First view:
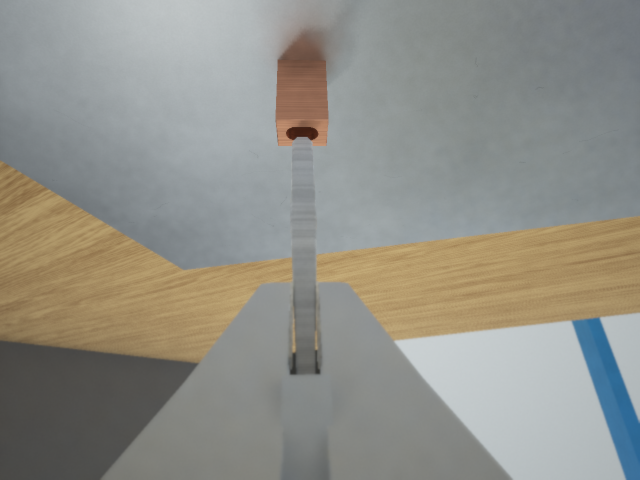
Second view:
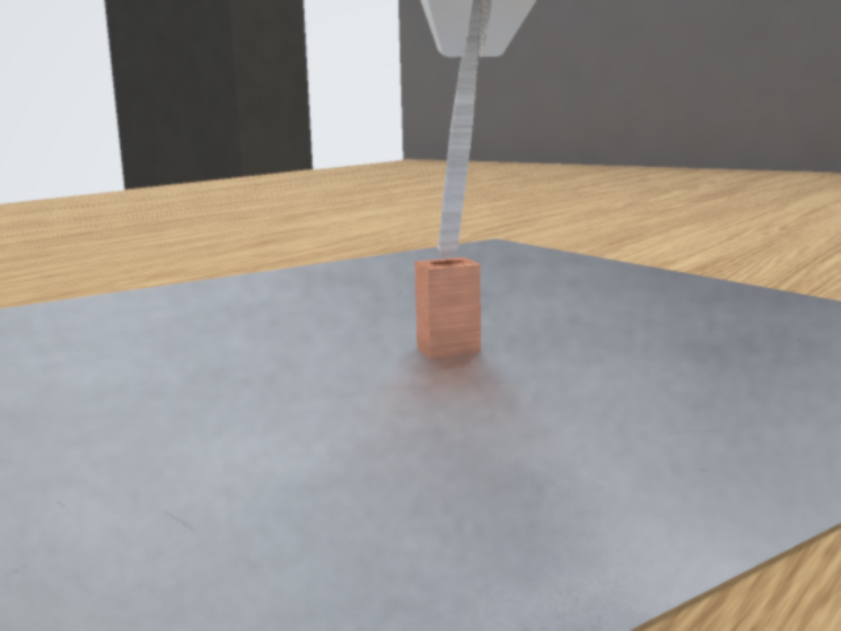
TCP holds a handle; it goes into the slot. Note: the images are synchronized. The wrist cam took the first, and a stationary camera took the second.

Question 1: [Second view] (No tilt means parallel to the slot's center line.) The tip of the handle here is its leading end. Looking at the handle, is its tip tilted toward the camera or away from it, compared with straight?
away

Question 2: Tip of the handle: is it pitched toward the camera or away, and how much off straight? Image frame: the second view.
Away, 19°

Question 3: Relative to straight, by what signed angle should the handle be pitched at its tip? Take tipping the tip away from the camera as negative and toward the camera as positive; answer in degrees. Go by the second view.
+19°

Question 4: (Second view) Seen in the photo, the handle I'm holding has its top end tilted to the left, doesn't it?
No

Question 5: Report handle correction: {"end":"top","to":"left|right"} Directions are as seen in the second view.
{"end":"top","to":"left"}
